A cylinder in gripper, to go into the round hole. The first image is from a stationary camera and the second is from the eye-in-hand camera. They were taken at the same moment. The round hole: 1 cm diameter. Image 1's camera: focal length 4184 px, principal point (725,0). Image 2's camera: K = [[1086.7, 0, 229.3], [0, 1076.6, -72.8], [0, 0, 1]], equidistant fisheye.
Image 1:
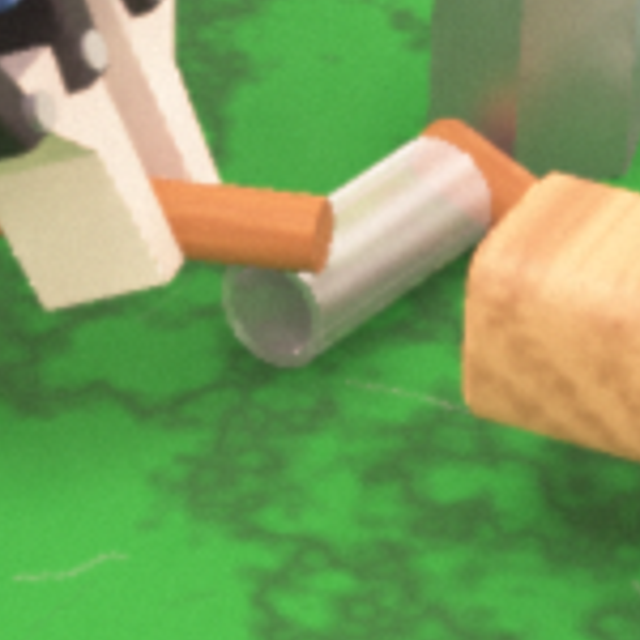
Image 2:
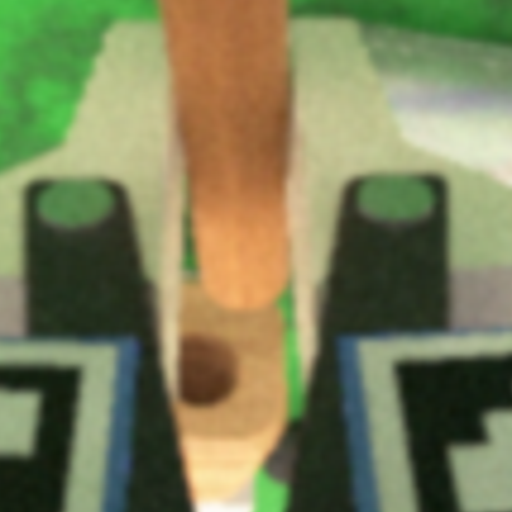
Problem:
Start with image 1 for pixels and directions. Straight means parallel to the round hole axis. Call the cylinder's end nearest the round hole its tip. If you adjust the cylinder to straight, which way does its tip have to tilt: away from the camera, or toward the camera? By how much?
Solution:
Toward the camera, 7 degrees
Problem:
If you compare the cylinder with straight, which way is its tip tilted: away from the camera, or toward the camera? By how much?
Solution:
Away from the camera, 7 degrees
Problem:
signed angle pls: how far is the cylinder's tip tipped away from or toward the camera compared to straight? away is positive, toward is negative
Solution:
+7°
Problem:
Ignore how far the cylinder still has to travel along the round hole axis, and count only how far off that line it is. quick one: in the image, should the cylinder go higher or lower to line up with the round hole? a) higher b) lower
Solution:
a
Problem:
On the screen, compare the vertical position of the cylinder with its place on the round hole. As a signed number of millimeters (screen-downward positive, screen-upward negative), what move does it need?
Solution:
-1 mm
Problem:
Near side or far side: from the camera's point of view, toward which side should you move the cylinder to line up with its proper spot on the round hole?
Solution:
Near side
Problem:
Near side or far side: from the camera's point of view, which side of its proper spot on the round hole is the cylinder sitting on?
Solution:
Far side
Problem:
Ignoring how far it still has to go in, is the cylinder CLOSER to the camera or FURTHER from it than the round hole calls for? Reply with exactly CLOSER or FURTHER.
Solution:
FURTHER
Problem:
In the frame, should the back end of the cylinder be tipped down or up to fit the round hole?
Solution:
up
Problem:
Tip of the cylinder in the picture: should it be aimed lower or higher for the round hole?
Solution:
lower
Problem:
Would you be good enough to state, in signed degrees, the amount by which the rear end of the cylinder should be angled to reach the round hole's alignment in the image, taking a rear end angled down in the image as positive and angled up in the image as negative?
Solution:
-8°
